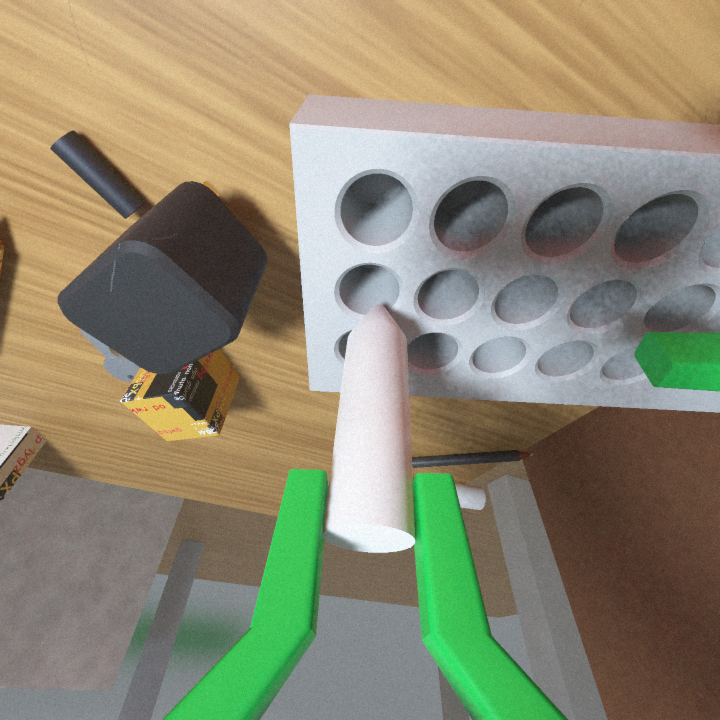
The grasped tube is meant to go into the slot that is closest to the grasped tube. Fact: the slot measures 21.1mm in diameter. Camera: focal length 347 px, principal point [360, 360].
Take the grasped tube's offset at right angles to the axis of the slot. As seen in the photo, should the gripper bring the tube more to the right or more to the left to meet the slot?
It should bring it more to the left.
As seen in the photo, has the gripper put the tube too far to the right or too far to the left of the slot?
It has put it too far to the right.
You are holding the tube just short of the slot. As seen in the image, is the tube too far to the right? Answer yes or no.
Yes
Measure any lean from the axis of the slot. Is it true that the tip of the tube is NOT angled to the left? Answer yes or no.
yes
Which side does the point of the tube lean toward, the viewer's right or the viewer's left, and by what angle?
The viewer's right, 2°
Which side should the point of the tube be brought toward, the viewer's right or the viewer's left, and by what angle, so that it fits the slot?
The viewer's left, 2°
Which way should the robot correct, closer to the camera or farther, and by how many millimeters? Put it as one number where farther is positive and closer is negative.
-7 mm
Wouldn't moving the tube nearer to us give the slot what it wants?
Yes
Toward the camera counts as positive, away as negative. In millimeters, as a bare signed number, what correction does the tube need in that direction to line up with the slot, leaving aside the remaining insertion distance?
7
